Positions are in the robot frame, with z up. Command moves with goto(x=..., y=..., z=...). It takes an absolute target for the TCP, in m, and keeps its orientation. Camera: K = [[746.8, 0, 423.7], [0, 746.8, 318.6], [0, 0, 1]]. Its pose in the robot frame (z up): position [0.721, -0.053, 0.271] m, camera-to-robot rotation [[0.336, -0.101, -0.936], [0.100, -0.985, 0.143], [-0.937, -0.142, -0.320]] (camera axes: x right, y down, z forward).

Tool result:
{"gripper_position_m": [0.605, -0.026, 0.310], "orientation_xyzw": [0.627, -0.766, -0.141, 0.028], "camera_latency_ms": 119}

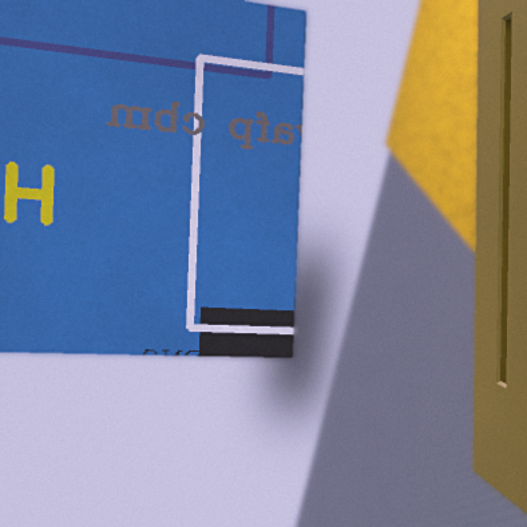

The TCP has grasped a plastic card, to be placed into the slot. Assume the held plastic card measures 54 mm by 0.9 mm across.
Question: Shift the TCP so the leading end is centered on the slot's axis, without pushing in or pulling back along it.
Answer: goto(x=0.615, y=-0.031, z=0.309)
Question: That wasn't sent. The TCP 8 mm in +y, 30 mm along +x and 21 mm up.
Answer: goto(x=0.635, y=-0.018, z=0.331)
